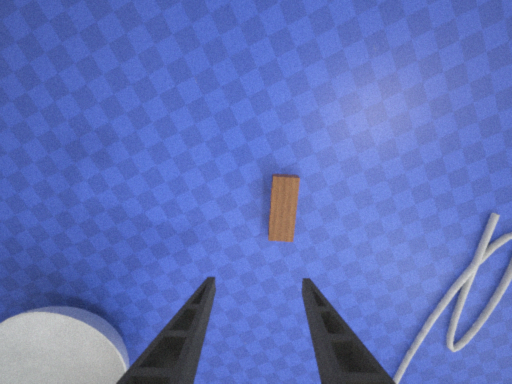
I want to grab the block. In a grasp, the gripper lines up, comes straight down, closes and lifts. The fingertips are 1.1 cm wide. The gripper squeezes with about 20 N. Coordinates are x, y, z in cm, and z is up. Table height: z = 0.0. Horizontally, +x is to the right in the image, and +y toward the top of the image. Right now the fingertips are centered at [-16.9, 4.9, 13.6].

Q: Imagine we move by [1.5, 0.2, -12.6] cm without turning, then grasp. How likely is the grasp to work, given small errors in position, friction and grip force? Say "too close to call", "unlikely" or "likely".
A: too close to call
